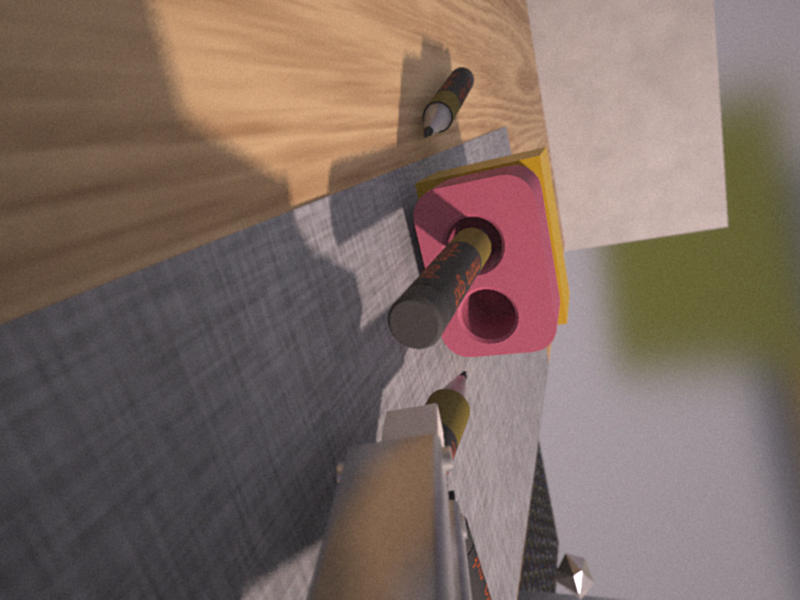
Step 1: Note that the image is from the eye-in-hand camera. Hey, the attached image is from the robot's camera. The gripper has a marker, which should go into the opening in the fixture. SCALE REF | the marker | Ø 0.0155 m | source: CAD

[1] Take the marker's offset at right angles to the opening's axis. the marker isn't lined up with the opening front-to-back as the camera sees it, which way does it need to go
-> forward, toward the camera

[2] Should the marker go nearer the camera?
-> Yes

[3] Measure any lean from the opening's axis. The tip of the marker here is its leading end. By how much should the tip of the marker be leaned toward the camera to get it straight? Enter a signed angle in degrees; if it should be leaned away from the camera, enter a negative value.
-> 3.3°

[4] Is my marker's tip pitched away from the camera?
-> Yes.
